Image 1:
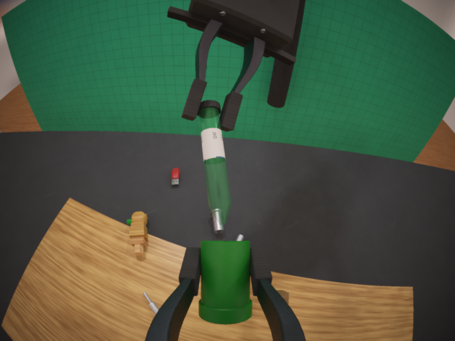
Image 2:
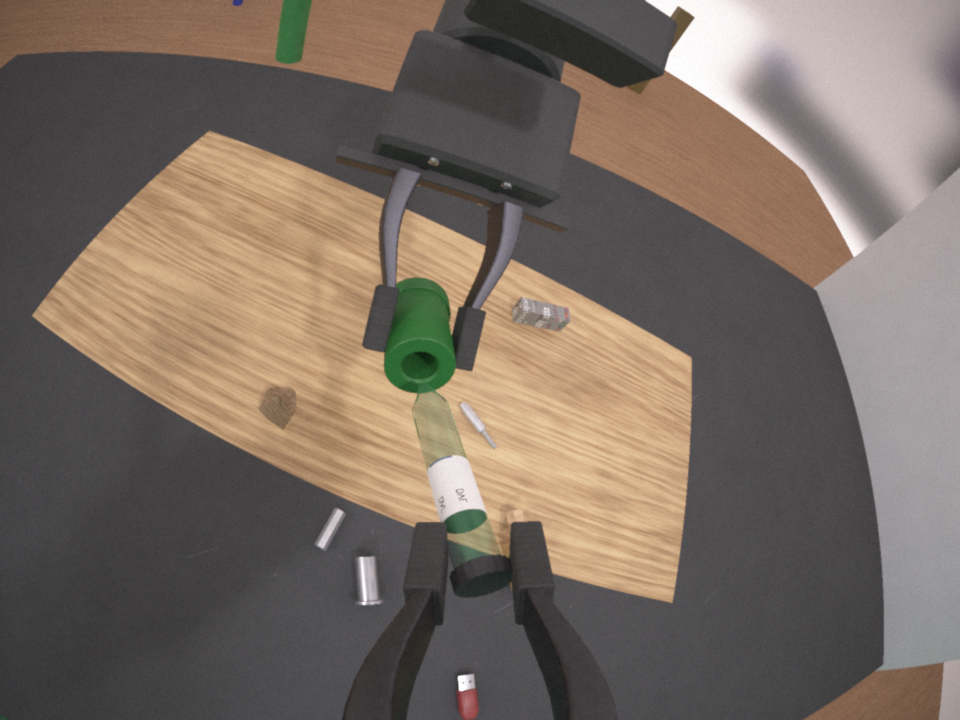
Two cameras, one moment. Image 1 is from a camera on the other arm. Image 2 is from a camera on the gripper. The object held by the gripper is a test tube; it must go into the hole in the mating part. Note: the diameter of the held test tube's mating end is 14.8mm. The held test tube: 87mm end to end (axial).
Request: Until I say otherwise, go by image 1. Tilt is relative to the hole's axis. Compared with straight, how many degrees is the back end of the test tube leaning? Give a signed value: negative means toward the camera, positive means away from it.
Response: -2.8°
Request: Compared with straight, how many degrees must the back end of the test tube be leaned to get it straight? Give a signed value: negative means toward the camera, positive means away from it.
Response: +2.8°
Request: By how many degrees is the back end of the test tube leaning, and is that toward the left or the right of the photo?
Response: 7.5°, toward the left.
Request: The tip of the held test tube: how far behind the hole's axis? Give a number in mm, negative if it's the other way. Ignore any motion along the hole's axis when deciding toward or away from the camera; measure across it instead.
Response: 1.0
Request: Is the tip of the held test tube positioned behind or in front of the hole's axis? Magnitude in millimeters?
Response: behind, 1.0 mm
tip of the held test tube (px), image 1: (222, 224)
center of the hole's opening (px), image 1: (225, 241)
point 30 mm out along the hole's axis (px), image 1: (225, 195)
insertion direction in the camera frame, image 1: [0.00, 0.95, -0.31]
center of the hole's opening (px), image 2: (419, 367)
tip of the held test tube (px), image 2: (424, 387)
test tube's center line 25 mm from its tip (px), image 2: (437, 431)
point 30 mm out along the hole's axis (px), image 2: (423, 418)
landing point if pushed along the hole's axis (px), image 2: (423, 370)
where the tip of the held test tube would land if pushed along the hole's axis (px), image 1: (222, 241)
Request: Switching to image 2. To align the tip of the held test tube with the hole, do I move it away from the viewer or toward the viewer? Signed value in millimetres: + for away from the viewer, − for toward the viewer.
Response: -1.5
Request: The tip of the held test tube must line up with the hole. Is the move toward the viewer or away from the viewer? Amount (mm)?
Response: toward, 1.5 mm
